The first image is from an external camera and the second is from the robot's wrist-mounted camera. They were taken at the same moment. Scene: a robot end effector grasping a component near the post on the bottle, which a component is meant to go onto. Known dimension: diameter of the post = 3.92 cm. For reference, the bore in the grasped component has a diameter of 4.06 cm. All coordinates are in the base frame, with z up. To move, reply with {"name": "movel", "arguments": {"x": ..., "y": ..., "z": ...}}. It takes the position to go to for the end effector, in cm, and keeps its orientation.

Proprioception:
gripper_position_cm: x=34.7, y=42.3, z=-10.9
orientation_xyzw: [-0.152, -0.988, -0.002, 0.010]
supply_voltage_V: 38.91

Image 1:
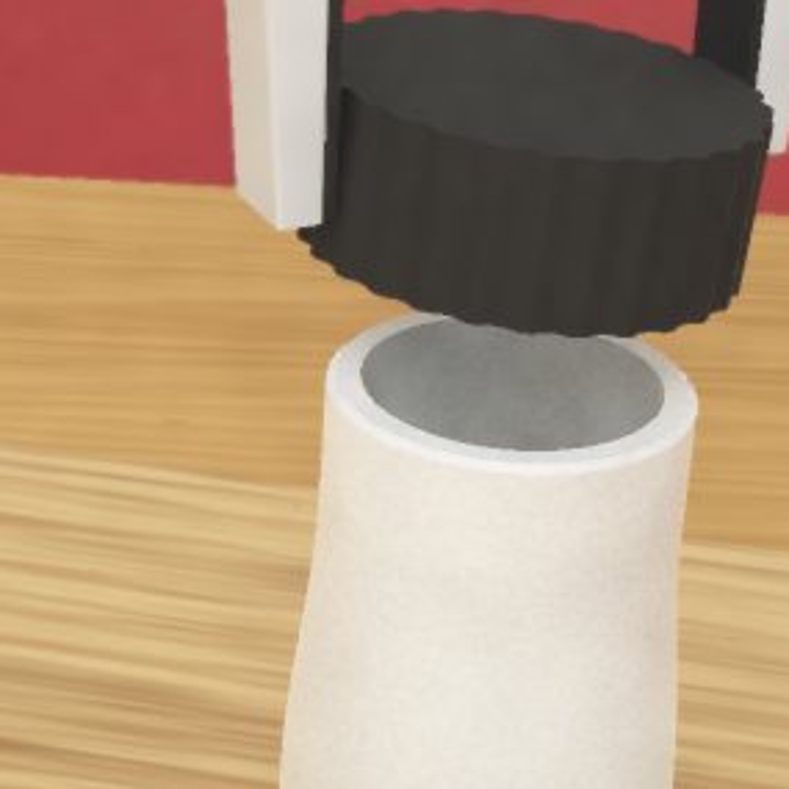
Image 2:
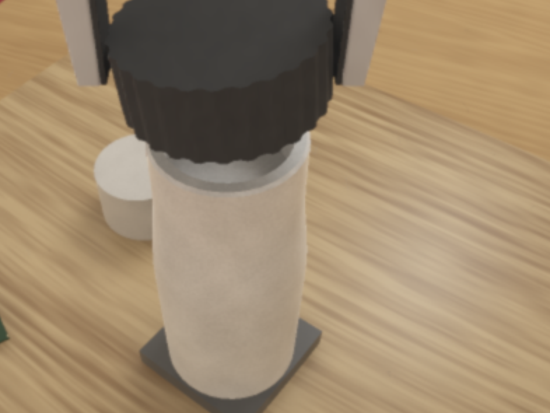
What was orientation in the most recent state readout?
[-0.152, -0.988, -0.002, 0.010]
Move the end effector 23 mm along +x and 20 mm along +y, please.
{"name": "movel", "arguments": {"x": 37.0, "y": 44.3, "z": -10.9}}
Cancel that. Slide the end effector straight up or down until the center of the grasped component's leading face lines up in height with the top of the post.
{"name": "movel", "arguments": {"x": 34.7, "y": 42.3, "z": -12.4}}
